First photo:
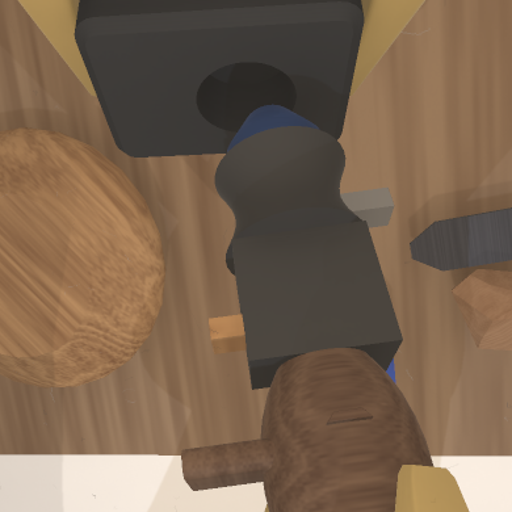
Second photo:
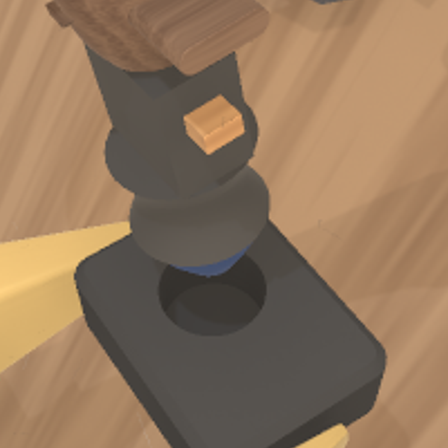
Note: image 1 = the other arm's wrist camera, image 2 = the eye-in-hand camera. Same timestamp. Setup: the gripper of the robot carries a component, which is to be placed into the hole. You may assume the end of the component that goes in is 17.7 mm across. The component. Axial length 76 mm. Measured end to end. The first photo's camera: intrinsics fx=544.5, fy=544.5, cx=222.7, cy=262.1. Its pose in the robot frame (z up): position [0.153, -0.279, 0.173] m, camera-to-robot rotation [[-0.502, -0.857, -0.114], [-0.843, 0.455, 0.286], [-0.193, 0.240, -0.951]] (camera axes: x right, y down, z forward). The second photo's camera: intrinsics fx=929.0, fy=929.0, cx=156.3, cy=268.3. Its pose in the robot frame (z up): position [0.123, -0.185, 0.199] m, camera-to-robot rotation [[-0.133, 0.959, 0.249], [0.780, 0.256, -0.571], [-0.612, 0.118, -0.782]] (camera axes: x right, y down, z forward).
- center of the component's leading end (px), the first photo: [268, 122]
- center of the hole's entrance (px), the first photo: [246, 100]
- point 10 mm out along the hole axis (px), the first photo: [247, 144]
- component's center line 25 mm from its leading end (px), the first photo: [292, 233]
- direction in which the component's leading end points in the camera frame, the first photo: [-0.12, -0.85, 0.52]
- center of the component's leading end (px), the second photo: [211, 255]
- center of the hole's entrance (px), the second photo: [212, 289]
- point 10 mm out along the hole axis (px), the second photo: [210, 256]
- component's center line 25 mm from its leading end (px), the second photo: [184, 155]
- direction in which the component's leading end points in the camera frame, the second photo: [0.21, 0.58, 0.79]
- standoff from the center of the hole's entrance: 3.4 mm
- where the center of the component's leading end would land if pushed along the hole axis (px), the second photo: [211, 266]
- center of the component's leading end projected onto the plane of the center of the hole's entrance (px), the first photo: [267, 108]
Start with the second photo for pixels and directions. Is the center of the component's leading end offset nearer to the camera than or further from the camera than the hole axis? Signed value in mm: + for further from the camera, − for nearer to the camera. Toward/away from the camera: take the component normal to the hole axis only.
4.7
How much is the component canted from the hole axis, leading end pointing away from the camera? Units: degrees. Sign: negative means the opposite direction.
-3
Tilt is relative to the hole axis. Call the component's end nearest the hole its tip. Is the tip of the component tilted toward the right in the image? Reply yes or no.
yes
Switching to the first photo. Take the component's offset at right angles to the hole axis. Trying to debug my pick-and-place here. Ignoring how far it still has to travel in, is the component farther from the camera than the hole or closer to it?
Farther
